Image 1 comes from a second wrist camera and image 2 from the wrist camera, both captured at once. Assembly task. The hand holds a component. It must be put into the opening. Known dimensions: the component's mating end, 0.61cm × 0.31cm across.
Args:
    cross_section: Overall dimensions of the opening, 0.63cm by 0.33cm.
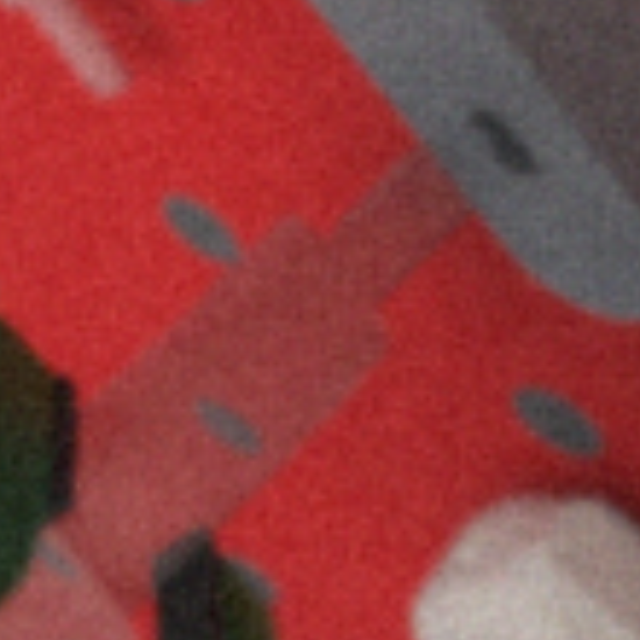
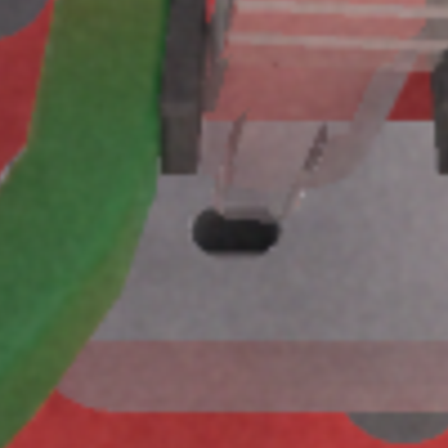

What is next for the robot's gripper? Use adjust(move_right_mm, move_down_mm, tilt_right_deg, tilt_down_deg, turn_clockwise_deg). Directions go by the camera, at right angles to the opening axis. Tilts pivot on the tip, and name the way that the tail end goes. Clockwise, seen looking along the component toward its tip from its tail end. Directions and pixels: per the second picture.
adjust(-1.5, 1.0, -7, 0, 0)
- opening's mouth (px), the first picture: (504, 145)
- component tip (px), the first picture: (451, 172)
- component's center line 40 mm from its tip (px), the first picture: (75, 545)
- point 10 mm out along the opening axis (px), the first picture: (430, 241)
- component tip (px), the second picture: (255, 199)
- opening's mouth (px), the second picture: (235, 229)
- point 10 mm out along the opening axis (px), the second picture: (230, 191)
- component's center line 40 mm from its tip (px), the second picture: (325, 9)
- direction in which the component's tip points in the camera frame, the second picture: [-0.12, 0.44, 0.89]
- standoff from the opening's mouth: 4 mm
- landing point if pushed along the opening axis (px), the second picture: (256, 215)
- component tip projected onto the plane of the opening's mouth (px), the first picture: (482, 131)

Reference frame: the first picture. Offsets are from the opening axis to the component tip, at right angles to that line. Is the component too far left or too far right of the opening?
left

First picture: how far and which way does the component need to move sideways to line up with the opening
2 mm right
